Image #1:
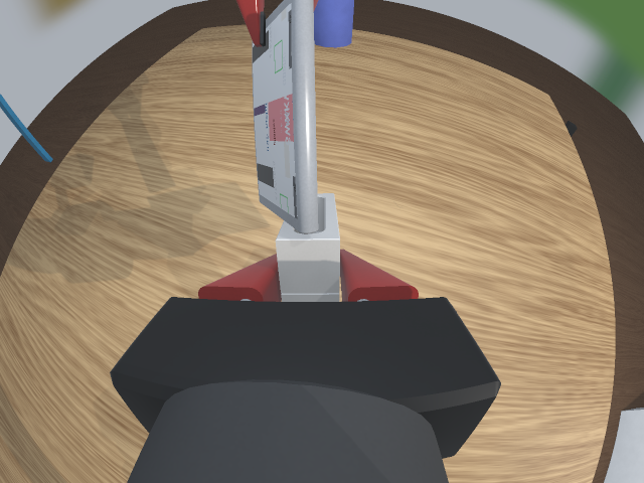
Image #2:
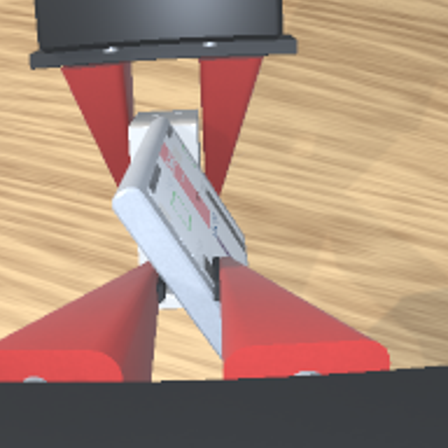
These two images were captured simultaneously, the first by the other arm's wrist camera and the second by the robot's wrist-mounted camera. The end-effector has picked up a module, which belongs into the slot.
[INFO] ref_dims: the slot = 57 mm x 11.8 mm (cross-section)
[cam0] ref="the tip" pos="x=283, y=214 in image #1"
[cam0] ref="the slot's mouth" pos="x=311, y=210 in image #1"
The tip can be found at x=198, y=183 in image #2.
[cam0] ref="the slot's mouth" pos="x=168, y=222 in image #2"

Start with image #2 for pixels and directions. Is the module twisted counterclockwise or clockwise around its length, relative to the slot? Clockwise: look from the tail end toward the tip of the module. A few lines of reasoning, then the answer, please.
Across its tip, its midline runs from x=190, y=187 to x=205, y=179
Matched to the slot, that would run from x=189, y=183 to x=206, y=183
So it's rolled about 30° counterclockwise
So: Counterclockwise

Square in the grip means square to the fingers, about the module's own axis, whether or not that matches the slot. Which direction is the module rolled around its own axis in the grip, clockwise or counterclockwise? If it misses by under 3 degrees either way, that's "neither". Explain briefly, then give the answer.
Across its tip, its midline runs from x=190, y=187 to x=205, y=179
Square in the fingers, that would run from x=189, y=183 to x=206, y=183
So it's rolled about 30° counterclockwise
So: Counterclockwise

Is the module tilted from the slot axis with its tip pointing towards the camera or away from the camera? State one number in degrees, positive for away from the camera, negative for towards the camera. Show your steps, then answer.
If it were straight, the module would be seen about 16° from end-on
It's seen about 16° from end-on
Its tail end leans 16 - 16 = 0°
So: 0

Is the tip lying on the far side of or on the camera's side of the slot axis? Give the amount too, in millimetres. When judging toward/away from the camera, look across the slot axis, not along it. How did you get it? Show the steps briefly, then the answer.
Image #2: tip at x=198, y=183, slot at x=168, y=222
Image #1: tip at x=283, y=214, slot at x=311, y=210
Let g be the gap along the axis, d the offset away from image #2's camera, and s the offset to the right in image #2
s ≈ 8.3 mm
In image #2 it looks -14.7 mm out along the axis: 0.34 g + 0.94 d - 0.05 s = -14.7
In image #1 it looks -1.2 mm out along the axis: 0.96 g + 0.29 d + 0.07 s = -1.2
Solving: g = 3.1 mm, d = -16.3 mm
So: Camera's side, 16.3 mm
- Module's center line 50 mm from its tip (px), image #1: x=277, y=93
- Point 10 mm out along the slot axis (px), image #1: x=311, y=189
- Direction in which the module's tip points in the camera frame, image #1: [0.02, 0.92, 0.40]
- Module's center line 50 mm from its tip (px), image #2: x=194, y=236
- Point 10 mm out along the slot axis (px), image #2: x=166, y=232
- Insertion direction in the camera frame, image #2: [0.01, -0.36, 0.93]
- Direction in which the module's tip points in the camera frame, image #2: [0.01, -0.36, 0.93]
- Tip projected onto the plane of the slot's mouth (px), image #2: x=198, y=181
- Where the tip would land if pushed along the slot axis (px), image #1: x=284, y=221
